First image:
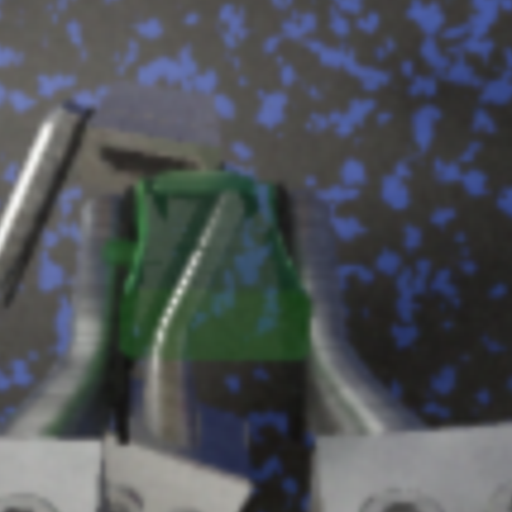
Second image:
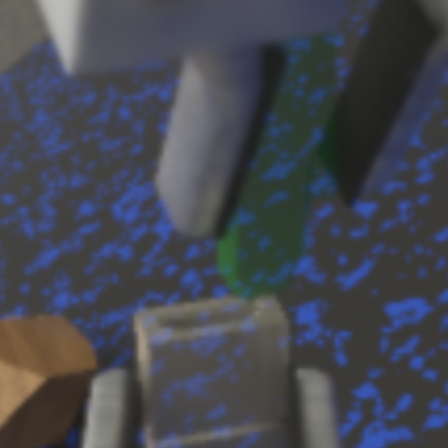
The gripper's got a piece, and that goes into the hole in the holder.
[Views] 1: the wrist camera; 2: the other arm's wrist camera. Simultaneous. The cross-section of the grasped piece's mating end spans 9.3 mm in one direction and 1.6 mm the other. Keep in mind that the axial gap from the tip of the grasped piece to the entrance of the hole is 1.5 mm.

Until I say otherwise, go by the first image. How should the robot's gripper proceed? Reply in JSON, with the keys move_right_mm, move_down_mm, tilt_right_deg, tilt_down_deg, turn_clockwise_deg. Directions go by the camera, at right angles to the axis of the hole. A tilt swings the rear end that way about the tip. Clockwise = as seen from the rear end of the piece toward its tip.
{"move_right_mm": -5.3, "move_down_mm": -0.7, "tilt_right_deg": -1, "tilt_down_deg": -3, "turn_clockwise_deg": 8}
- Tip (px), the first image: (203, 175)
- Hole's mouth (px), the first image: (149, 165)
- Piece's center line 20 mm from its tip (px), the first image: (208, 232)
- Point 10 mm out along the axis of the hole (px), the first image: (145, 184)
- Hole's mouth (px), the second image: (211, 316)
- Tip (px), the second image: (264, 293)
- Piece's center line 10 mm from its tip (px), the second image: (268, 205)
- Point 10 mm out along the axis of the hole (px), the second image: (208, 226)
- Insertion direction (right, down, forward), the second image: [0.02, 0.93, 0.37]
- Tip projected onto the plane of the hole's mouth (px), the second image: (264, 307)
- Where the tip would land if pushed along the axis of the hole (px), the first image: (202, 172)
